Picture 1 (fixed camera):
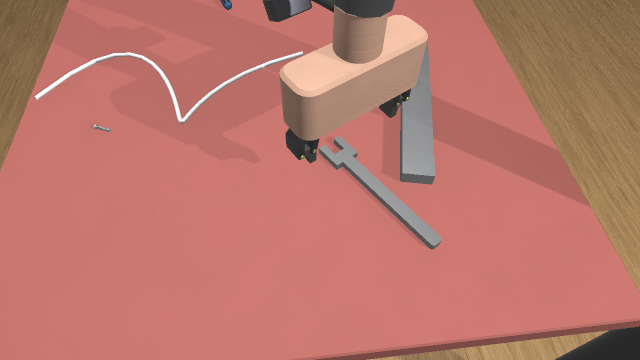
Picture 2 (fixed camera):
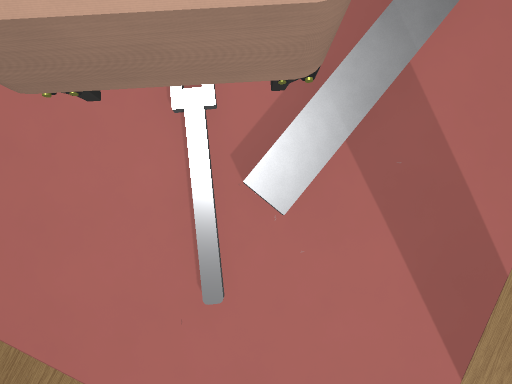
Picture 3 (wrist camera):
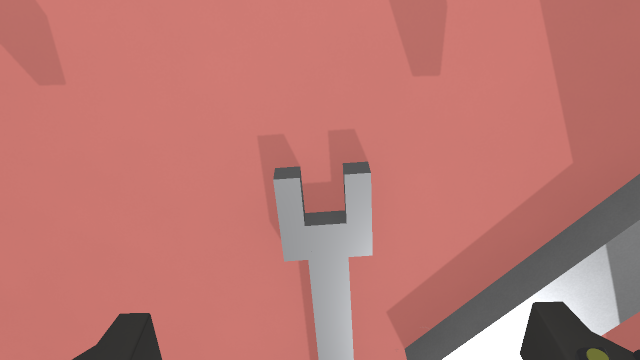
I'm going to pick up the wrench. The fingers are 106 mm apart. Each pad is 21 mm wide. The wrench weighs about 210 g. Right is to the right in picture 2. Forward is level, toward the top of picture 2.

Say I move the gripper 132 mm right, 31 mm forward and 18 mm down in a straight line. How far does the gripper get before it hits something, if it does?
All the way
